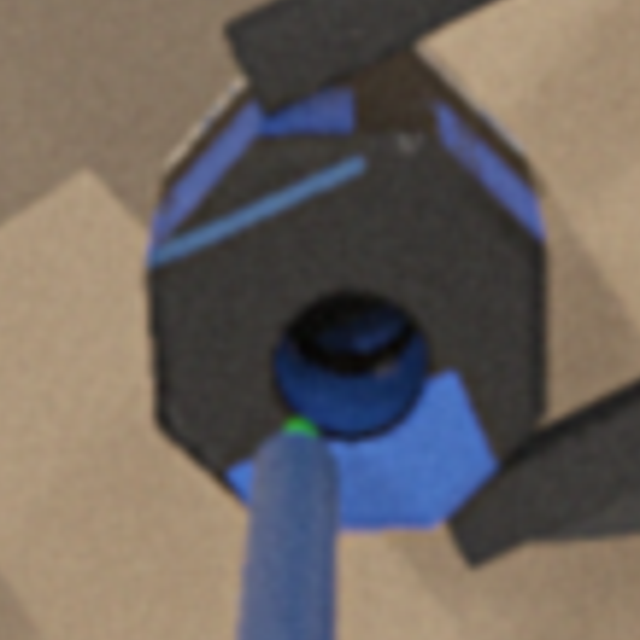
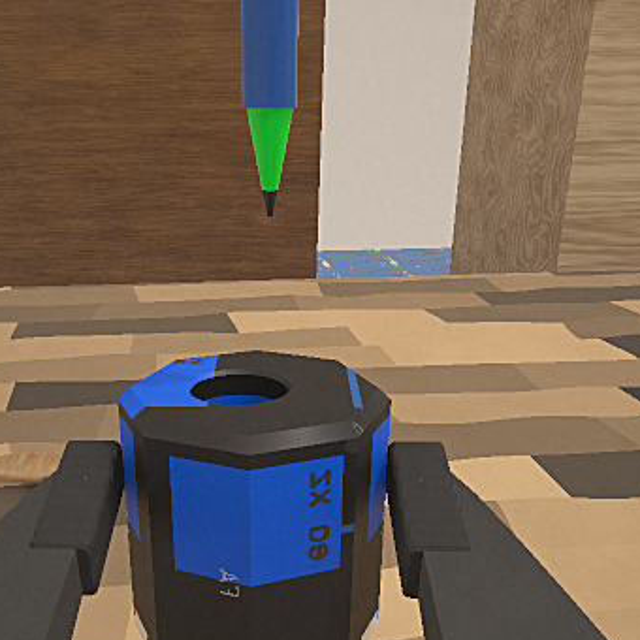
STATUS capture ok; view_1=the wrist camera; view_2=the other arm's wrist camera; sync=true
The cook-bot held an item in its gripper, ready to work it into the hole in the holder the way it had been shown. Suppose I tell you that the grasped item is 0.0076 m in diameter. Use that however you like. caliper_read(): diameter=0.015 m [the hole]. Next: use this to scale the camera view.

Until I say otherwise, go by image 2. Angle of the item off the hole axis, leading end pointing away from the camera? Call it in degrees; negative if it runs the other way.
-1
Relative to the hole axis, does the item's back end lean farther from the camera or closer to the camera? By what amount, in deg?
Farther, 1°
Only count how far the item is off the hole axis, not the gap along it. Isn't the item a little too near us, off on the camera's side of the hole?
No
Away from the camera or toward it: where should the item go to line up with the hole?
Toward it
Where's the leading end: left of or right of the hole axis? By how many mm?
Right, 4.9 mm
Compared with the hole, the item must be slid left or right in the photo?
Left
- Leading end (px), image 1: [299, 419]
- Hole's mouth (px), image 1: [351, 371]
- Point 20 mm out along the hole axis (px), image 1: [352, 435]
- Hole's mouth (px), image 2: [238, 386]
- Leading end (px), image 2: [270, 215]
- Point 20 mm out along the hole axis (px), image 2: [236, 256]
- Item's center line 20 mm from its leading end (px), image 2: [269, 65]
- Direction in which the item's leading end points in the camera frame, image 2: [0.01, 0.91, 0.42]
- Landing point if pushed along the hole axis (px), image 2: [270, 379]
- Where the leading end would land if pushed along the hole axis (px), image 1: [303, 339]
